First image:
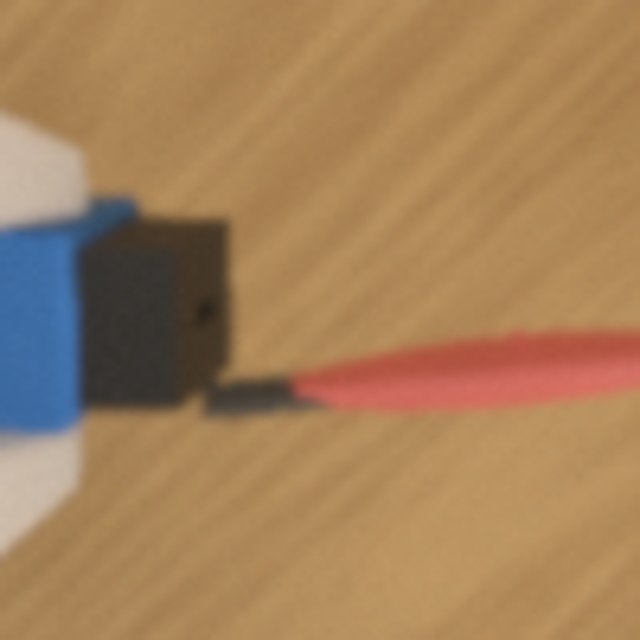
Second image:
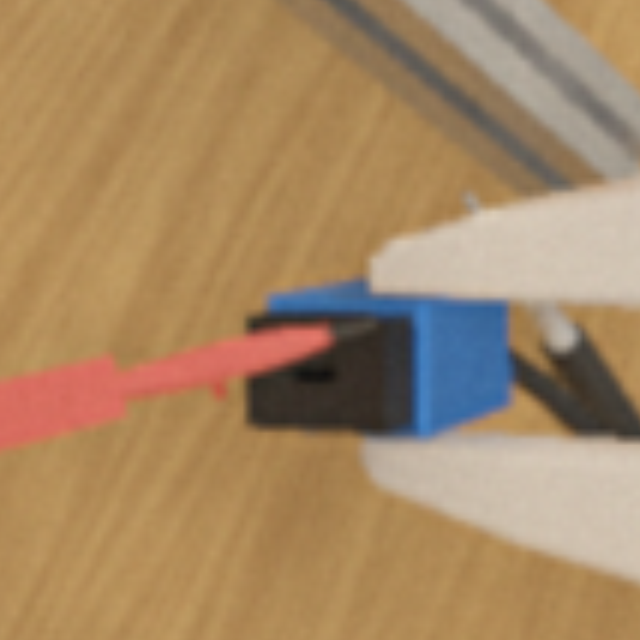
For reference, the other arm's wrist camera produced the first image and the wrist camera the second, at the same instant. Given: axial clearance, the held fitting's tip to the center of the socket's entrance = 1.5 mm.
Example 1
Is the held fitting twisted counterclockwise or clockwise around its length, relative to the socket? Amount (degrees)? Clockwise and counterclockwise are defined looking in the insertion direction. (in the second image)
Can't tell exactly from this view: somewhere between 3° clockwise and 32° counterclockwise. A closer look or another angle would help.
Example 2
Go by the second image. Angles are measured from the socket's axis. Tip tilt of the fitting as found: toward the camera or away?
As found, the tip is tilted 15° toward the camera.
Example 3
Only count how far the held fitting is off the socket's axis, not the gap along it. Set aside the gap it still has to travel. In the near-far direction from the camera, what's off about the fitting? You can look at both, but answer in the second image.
It's too near the camera.
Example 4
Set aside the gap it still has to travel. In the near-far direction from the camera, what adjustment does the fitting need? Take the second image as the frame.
Move it farther from the camera.
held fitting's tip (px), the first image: (202, 399)
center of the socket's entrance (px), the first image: (205, 310)
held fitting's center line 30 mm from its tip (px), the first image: (585, 362)
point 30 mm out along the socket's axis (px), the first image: (577, 317)
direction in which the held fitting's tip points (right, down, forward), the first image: [-0.99, 0.08, -0.07]
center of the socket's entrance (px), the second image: (313, 375)
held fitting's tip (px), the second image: (362, 327)
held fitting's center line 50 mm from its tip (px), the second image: (29, 409)
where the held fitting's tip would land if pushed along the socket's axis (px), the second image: (368, 325)
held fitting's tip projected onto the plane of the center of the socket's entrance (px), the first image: (184, 399)
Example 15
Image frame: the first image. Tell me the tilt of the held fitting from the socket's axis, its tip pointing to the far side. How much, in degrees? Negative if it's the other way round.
-13
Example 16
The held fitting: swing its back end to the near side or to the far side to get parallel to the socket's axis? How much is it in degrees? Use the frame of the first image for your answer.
near side, 13°
